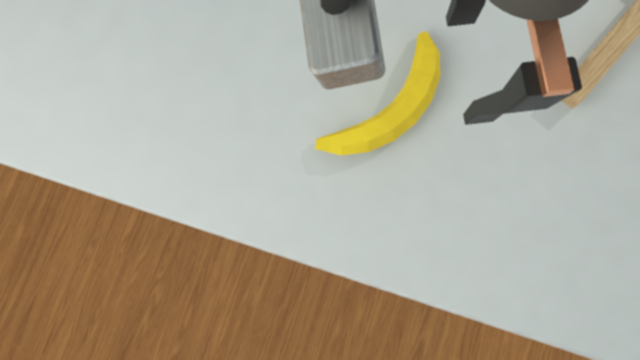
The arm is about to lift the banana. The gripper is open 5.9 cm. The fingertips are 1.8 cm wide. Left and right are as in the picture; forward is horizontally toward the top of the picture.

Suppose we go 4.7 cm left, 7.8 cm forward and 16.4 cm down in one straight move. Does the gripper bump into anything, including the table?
No.
